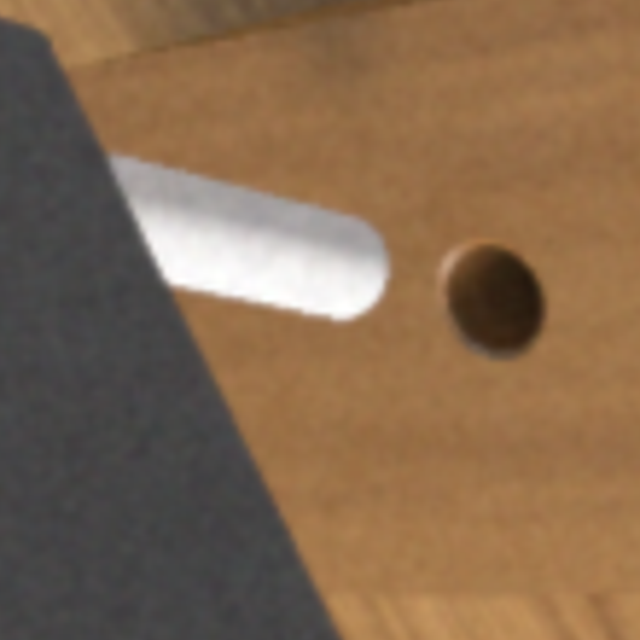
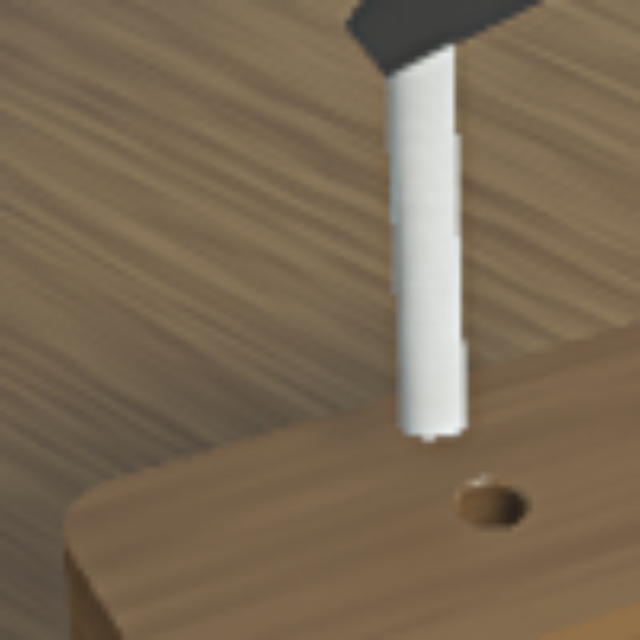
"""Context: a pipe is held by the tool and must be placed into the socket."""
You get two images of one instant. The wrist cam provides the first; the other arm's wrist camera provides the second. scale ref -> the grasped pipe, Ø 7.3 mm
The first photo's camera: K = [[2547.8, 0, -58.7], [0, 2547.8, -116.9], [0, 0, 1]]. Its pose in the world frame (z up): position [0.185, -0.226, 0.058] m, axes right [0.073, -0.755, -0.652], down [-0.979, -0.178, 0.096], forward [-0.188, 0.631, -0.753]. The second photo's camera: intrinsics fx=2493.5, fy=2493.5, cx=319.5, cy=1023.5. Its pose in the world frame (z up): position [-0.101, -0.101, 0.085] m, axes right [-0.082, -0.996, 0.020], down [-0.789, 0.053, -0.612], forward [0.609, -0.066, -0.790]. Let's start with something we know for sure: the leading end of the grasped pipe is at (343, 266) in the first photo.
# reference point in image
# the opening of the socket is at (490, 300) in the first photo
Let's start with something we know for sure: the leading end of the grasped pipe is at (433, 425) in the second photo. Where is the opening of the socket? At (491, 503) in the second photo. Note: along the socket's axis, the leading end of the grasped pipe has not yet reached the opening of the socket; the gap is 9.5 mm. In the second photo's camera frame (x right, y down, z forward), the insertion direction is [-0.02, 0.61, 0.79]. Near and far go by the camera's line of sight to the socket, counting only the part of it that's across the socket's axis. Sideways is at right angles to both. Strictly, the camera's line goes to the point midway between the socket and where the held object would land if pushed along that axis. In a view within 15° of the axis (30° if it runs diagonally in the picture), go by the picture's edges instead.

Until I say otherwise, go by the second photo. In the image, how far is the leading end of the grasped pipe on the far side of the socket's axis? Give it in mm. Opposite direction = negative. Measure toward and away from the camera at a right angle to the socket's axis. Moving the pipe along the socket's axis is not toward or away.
1.4

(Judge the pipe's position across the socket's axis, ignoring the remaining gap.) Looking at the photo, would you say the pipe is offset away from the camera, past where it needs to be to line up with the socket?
Yes

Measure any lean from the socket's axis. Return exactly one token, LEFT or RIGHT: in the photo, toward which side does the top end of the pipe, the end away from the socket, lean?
LEFT

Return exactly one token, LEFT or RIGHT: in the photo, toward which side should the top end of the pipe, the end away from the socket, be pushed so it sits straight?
RIGHT

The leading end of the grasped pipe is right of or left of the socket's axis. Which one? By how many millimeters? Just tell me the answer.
7.5 mm left

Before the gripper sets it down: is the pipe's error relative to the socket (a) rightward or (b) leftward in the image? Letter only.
b
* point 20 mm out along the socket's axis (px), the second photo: (505, 362)
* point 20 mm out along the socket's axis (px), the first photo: (346, 364)

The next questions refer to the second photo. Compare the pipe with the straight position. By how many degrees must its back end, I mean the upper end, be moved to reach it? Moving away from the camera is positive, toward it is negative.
-18°
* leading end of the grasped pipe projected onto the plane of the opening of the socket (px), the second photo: (428, 490)
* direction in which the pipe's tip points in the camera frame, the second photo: [0.06, 0.83, 0.56]
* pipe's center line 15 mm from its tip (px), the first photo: (229, 239)
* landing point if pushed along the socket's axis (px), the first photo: (410, 240)

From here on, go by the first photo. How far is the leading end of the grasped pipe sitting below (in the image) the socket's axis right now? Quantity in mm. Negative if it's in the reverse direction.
-6.3
